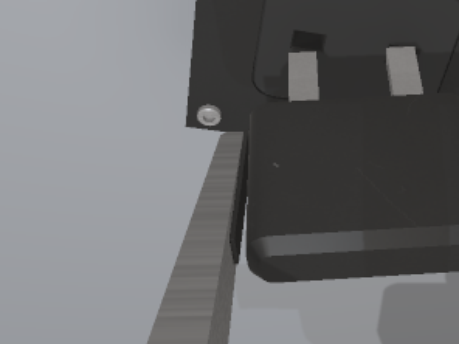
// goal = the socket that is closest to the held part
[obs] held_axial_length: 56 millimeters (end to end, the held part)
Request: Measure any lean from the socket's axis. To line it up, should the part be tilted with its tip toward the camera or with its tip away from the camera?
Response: Tilt it 3.4° with its tip away from the camera.

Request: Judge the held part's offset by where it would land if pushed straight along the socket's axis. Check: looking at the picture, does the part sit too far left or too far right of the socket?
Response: Too far left

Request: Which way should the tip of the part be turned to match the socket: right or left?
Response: Right

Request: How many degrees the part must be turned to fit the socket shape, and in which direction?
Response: 12.6° clockwise
